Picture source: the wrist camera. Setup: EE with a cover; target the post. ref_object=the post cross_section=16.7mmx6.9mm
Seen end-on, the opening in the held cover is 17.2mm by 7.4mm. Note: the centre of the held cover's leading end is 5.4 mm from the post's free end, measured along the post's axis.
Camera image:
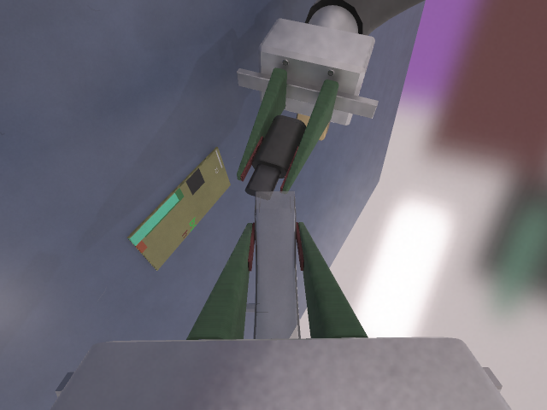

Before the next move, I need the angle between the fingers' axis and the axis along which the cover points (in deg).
42.0
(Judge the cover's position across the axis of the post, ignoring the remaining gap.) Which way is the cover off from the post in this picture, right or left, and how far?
Right, 9.6 mm
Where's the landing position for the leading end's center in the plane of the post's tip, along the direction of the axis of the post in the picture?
x=278, y=188
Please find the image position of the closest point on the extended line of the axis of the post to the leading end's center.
x=254, y=201
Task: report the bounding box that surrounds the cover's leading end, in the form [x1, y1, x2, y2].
[254, 190, 294, 200]
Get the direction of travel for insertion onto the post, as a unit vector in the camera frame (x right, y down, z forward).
[0.34, -0.80, 0.50]
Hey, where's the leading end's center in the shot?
x=275, y=195
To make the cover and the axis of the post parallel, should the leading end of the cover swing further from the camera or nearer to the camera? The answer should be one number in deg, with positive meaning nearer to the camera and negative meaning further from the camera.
-3.3
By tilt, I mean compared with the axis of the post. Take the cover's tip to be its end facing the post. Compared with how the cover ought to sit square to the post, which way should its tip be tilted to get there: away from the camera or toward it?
Away from the camera
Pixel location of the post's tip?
x=257, y=194
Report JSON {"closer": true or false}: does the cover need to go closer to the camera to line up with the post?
{"closer": false}
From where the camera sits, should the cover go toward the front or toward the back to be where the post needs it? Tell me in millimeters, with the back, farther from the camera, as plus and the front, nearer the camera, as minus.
+15.5 mm
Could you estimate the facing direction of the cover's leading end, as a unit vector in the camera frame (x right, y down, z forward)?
[-0.01, -0.92, 0.40]
